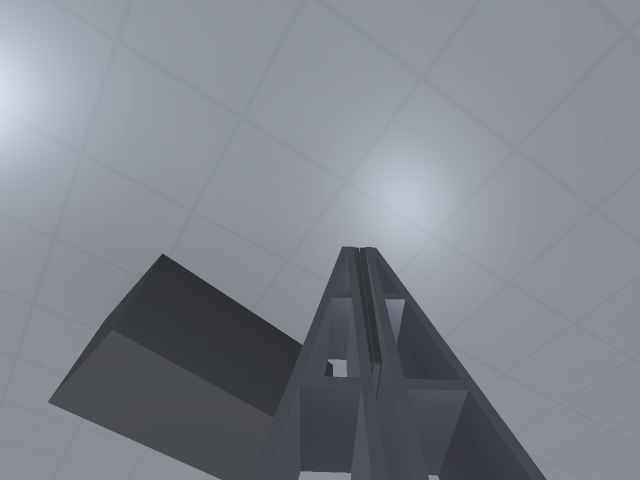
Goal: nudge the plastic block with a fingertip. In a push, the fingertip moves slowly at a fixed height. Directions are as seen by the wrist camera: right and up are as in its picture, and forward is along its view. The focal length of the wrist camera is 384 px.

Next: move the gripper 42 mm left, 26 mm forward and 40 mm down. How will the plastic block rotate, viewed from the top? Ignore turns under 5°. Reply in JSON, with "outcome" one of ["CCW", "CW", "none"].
{"outcome": "none"}
